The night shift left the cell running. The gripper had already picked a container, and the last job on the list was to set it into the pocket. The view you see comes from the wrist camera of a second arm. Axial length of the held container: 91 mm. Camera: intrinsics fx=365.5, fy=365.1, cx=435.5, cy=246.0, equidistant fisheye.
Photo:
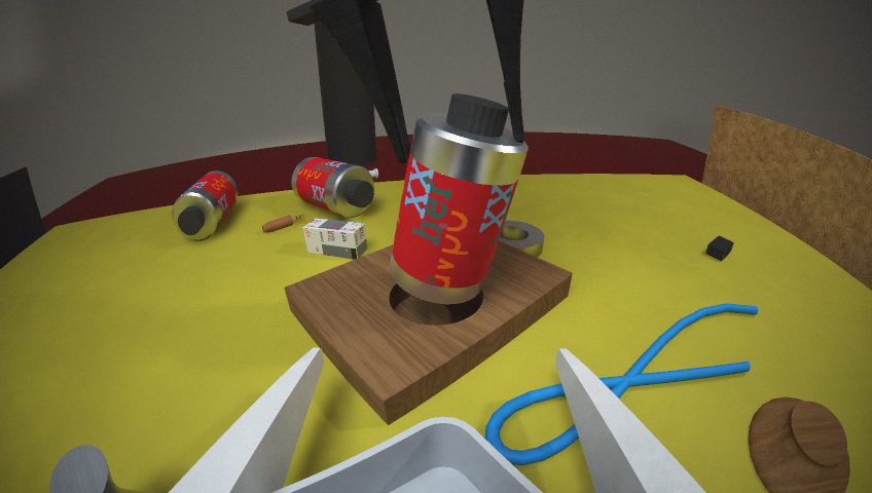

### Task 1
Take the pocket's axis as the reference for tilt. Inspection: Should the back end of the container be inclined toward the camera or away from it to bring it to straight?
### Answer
The back end should be inclined 4° away from the camera.

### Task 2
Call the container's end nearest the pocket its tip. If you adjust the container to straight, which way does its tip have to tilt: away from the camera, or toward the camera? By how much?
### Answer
Toward the camera, 4 degrees

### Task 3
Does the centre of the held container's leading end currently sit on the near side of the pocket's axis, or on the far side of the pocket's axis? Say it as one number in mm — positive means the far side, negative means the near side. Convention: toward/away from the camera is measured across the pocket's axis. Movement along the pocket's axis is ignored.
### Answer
0.7

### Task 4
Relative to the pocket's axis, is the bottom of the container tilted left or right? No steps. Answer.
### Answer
left

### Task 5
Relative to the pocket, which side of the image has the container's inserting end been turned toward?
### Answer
Left
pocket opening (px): x=436, y=295
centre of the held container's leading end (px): x=436, y=275
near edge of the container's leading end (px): x=435, y=303
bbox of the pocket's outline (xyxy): [389, 270, 483, 325]
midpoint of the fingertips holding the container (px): x=461, y=150
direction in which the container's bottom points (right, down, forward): [-0.20, 0.83, 0.52]
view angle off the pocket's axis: 55°
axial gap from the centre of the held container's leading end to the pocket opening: 12.1 mm
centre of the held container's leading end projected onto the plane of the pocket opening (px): x=436, y=294
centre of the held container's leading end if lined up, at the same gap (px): x=435, y=276
